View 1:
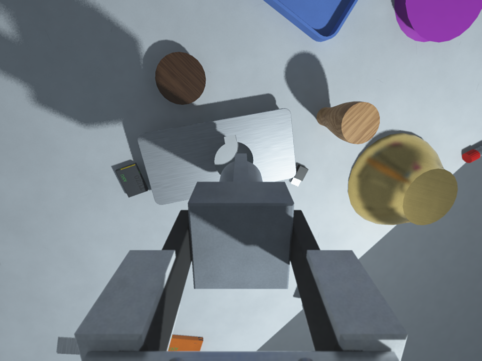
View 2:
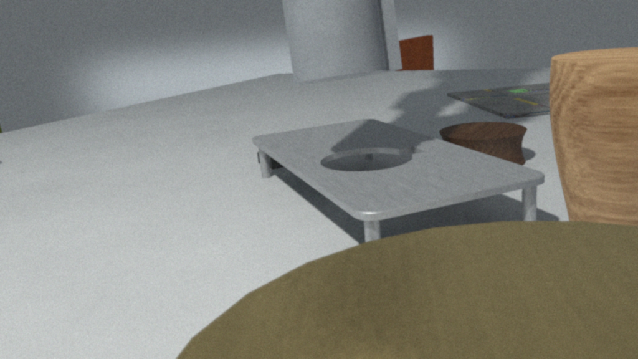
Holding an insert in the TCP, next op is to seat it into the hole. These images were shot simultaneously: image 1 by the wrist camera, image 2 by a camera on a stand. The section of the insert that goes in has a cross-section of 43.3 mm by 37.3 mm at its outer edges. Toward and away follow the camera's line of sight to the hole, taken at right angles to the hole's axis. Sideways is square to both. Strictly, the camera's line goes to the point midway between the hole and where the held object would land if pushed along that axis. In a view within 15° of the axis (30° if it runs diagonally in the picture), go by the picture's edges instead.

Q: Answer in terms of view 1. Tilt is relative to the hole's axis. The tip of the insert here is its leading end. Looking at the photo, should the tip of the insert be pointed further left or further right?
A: It should be pointed further left.

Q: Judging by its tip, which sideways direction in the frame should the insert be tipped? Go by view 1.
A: Left

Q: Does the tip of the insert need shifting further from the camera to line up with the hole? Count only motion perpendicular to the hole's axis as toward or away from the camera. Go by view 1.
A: no

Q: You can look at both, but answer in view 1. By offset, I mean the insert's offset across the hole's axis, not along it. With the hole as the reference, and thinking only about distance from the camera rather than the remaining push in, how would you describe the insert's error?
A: Further from the camera than the target

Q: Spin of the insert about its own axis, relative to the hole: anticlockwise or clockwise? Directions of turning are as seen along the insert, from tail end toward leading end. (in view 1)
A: clockwise

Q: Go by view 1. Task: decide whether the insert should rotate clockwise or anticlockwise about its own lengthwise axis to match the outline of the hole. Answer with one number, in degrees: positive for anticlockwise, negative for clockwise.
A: 9
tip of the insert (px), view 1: [241, 180]
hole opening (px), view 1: [234, 161]
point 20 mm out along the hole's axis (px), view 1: [237, 166]
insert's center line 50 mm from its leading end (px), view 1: [241, 204]
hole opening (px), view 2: [366, 158]
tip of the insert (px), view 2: [340, 77]
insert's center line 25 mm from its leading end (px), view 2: [331, 14]
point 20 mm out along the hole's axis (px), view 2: [363, 112]
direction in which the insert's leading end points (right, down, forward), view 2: [0.14, 0.98, 0.12]
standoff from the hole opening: 35.1 mm
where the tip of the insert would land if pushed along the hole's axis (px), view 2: [346, 161]
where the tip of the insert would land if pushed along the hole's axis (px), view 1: [235, 169]
